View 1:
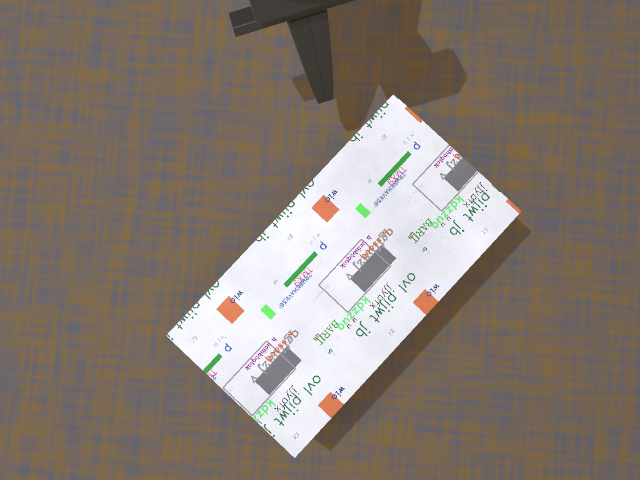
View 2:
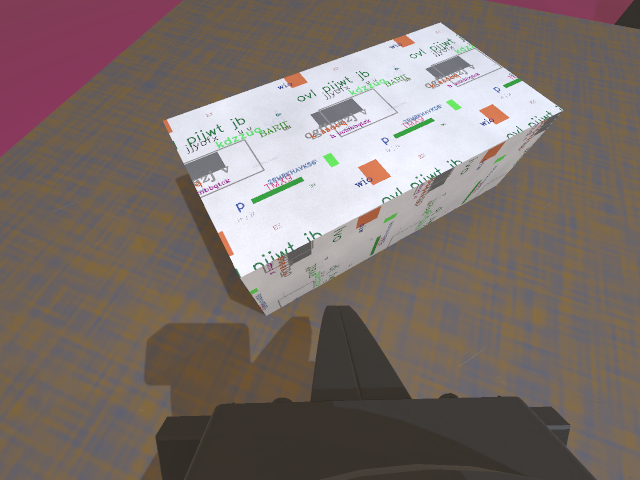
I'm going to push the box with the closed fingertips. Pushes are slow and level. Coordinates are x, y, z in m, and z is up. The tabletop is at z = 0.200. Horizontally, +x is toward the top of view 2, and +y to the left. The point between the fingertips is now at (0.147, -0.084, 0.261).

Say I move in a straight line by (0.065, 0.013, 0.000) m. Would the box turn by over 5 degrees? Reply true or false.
true
